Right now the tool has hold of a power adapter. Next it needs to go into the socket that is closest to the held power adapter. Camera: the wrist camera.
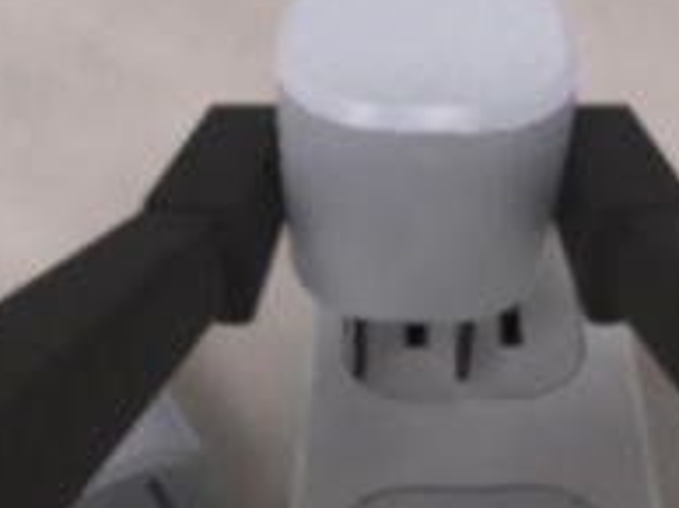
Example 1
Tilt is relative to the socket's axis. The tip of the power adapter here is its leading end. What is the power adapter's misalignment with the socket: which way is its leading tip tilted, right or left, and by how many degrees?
Left, 2 degrees
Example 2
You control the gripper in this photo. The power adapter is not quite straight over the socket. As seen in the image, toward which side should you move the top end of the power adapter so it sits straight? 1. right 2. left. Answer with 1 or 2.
2
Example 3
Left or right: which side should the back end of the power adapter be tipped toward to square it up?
Left
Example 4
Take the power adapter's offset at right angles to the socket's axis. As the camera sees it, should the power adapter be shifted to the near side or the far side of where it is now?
the far side
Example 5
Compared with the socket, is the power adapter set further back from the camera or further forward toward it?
Further forward
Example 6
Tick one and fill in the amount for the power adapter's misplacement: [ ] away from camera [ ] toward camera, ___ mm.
Toward camera, 9 mm
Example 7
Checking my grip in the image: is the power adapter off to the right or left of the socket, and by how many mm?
Left, 7 mm
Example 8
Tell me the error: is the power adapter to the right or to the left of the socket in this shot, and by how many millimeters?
To the left, 7 millimeters
